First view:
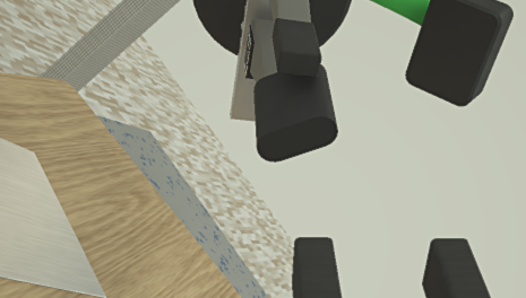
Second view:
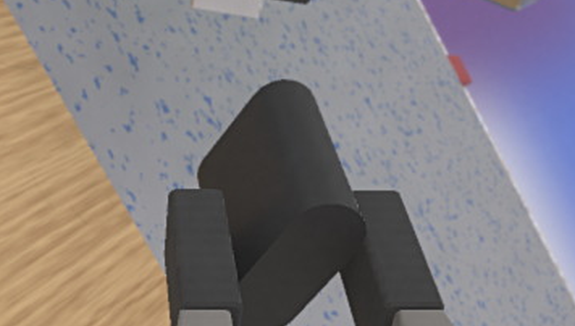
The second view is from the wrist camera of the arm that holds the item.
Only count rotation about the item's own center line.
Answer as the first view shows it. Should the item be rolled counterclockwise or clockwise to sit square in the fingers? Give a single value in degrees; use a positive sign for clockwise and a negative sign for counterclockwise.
30
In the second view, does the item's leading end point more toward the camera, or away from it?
away
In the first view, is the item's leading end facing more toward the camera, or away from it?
toward
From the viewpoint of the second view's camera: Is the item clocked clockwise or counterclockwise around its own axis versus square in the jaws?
clockwise
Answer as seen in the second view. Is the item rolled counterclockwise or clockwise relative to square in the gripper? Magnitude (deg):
clockwise, 30°
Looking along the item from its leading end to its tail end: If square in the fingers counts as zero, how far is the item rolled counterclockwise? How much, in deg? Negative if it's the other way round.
30
